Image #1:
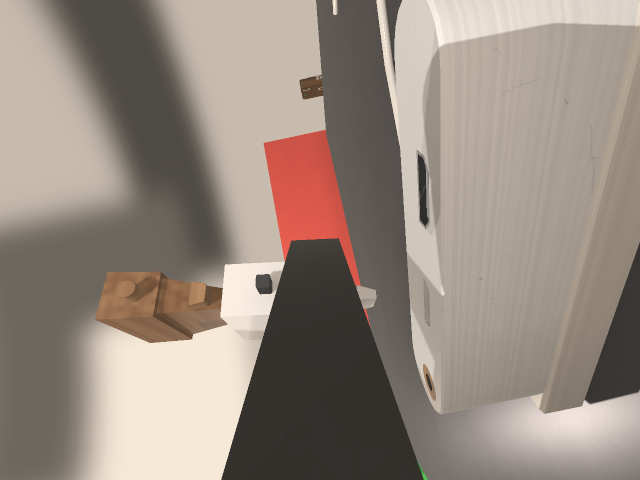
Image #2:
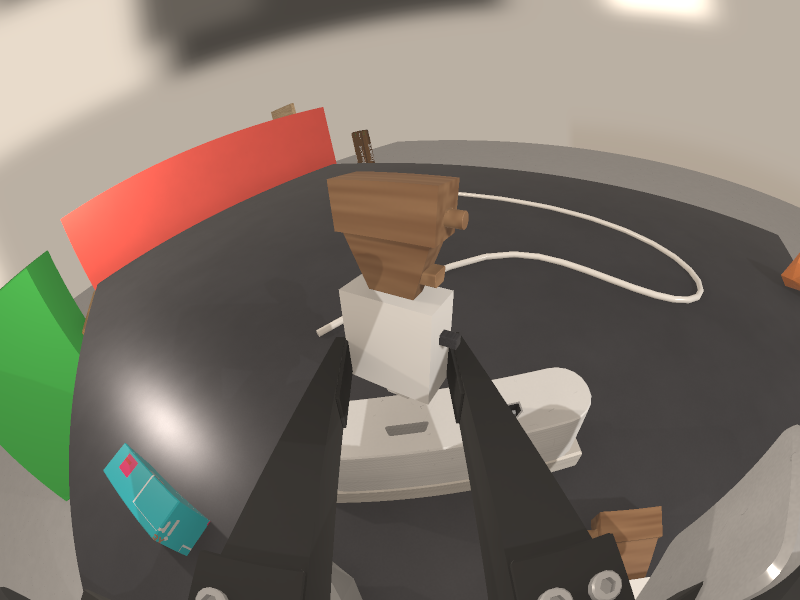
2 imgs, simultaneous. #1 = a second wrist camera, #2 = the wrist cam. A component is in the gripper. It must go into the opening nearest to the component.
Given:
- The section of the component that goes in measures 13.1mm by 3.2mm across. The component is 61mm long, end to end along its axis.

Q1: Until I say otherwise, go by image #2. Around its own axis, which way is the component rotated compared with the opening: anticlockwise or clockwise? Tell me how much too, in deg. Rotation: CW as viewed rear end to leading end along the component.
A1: Clockwise, 32 deg

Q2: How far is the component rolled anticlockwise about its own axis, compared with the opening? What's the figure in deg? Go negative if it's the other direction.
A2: -32

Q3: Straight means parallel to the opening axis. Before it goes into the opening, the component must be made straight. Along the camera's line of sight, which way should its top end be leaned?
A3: Toward the camera

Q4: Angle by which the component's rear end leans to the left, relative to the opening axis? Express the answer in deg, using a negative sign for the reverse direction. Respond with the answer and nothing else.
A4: -9

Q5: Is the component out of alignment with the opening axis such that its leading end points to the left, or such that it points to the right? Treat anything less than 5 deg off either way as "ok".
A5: Left

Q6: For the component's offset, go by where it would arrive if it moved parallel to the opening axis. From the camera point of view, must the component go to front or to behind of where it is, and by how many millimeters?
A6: To front, 5.8 mm
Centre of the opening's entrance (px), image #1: [426, 304]
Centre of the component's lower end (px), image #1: [374, 298]
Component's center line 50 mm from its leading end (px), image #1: [174, 309]
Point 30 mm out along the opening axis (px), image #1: [302, 330]
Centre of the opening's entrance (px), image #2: [406, 428]
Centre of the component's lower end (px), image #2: [399, 392]
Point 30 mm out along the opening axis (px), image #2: [388, 364]
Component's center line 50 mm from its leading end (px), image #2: [392, 227]
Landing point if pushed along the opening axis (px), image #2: [405, 413]
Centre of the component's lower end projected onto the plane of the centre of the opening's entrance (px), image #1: [418, 289]

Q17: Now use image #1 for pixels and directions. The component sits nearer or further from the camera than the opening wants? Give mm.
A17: Further, 4.4 mm.

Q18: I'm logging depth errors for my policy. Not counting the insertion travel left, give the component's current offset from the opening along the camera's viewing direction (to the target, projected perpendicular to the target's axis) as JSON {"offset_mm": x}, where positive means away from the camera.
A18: {"offset_mm": 4.4}
